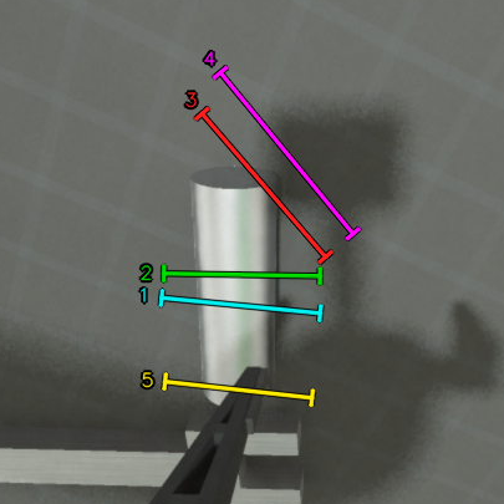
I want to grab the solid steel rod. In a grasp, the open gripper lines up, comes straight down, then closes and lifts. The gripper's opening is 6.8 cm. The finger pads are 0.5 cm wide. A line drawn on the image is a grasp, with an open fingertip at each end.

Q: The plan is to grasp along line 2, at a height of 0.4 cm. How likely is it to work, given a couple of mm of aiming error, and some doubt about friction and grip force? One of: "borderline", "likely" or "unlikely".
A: likely
